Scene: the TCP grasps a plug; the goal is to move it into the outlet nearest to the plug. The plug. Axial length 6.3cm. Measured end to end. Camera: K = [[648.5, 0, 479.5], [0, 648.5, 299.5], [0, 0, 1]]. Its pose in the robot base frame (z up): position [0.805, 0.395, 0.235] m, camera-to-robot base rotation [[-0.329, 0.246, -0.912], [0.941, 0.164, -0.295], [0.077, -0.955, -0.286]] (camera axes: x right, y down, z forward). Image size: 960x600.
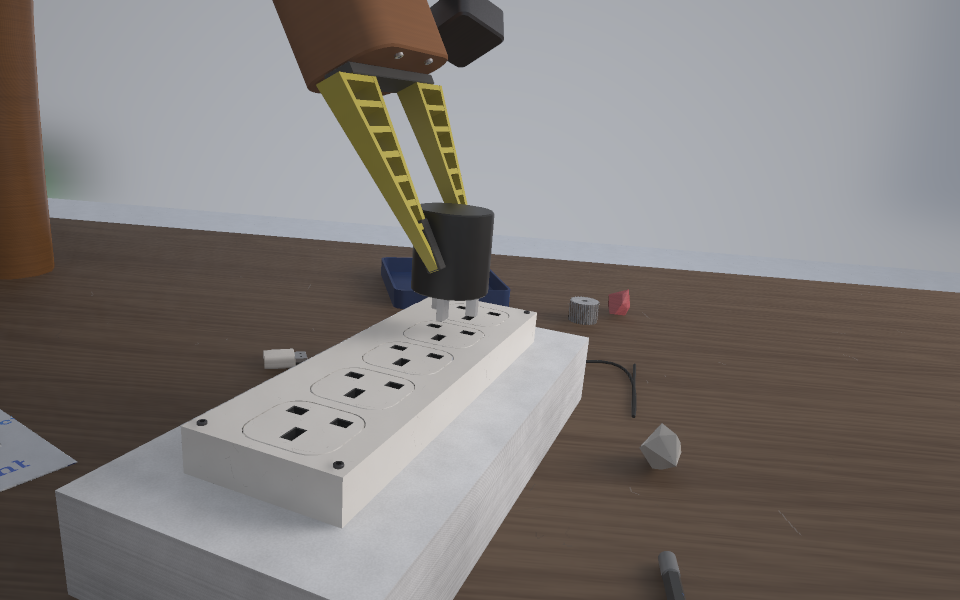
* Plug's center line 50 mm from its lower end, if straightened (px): (453, 232)

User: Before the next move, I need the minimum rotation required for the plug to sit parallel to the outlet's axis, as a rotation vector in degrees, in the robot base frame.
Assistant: [0, 0, 0]
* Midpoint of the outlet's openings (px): (444, 333)
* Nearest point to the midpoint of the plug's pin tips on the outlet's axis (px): (445, 316)
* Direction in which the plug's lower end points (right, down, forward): [-0.08, 0.96, 0.29]
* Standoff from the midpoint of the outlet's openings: 1.1 cm
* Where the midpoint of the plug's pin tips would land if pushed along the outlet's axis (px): (446, 333)

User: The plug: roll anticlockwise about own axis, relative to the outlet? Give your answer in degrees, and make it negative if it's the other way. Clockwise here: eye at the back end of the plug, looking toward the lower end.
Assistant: 0.0
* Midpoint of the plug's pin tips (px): (447, 316)
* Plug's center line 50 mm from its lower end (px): (453, 232)

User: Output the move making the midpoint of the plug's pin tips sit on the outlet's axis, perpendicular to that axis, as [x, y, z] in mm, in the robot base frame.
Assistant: [0.4, -1.4, 0.0]

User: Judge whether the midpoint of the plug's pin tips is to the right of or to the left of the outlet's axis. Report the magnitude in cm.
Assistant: Right, 0.1 cm

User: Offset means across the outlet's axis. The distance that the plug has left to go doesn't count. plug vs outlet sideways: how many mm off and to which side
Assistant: 1 mm, right

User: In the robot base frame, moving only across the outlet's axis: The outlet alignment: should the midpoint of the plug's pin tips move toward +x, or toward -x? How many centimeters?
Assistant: 0.0 cm
